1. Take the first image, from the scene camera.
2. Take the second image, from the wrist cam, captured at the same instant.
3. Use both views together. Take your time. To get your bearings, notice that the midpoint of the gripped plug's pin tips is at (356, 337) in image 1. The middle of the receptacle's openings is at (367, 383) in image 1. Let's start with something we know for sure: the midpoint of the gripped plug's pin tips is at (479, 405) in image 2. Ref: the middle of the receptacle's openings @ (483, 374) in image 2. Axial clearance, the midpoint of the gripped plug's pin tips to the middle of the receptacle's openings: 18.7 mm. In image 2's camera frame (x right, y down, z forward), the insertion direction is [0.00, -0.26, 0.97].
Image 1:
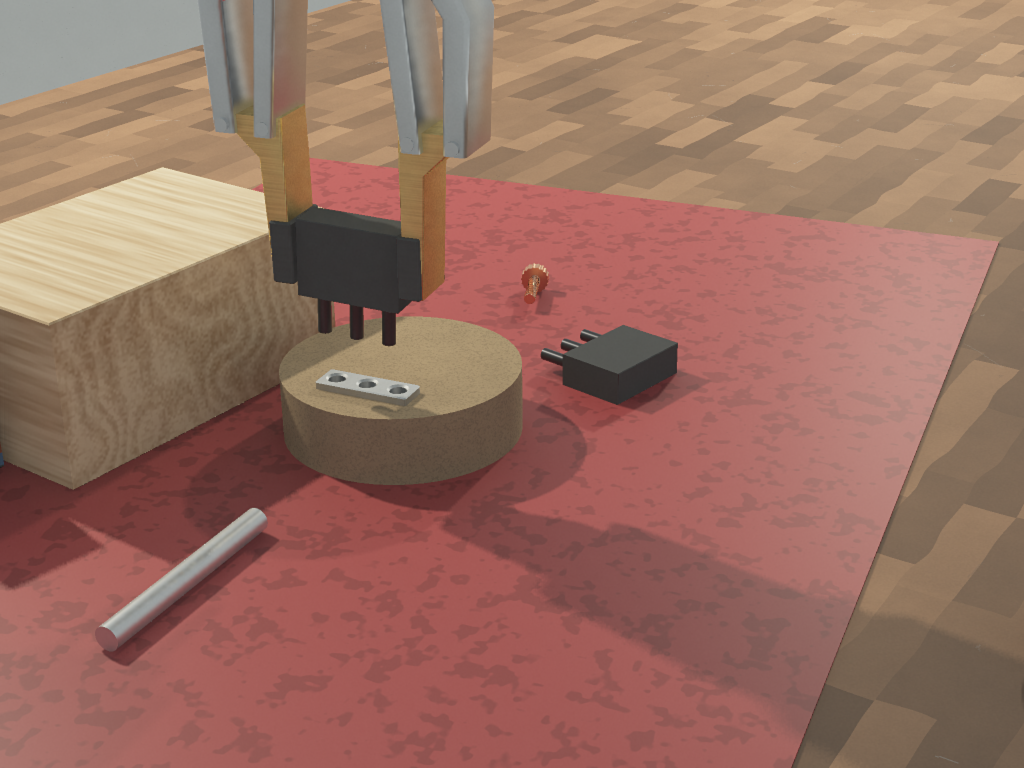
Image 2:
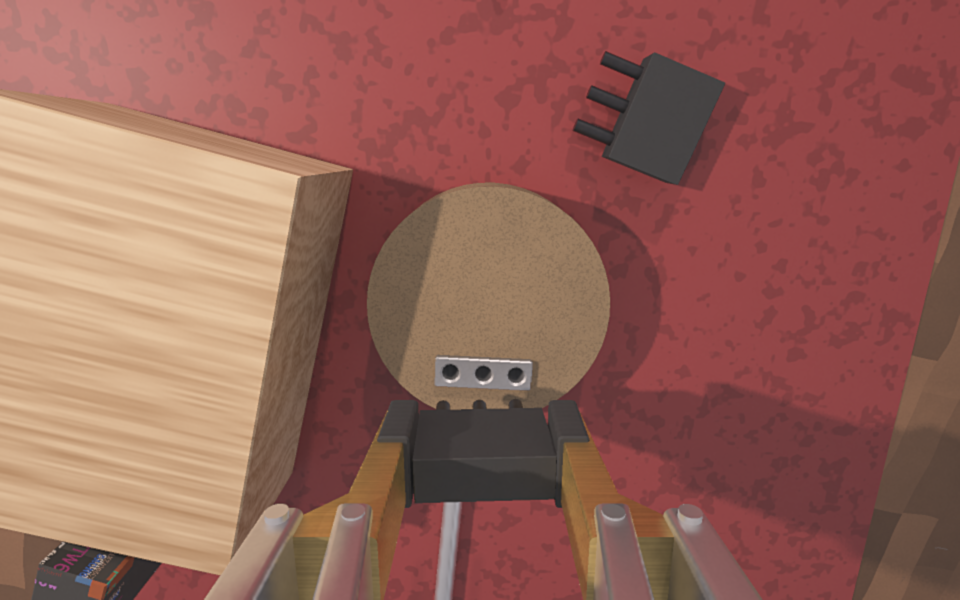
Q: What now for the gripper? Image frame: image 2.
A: Swing the gripped plug's rear end 3° left, pivoting on its leading end. Twist it 3° clockwise, as seen from its rear end. Shift the gripped plug 1.3 mm right and 3.3 mm closer to the camera. Then slide it straight in.

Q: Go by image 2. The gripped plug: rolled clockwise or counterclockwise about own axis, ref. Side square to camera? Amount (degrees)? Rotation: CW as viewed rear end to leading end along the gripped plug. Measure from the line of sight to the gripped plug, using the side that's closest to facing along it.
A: Clockwise, 4°
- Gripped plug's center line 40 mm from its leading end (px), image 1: (355, 226)
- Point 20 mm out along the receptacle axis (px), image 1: (364, 330)
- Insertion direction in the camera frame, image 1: [0.01, 0.90, 0.43]
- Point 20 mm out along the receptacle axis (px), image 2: (483, 398)
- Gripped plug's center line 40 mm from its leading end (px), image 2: (485, 475)
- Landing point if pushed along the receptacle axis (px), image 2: (479, 382)
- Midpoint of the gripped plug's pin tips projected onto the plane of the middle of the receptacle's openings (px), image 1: (359, 386)

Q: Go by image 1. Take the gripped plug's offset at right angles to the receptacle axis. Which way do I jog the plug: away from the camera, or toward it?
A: away

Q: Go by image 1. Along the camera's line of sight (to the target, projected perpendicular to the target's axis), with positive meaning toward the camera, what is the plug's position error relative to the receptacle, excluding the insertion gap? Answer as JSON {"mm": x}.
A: {"mm": 2.3}
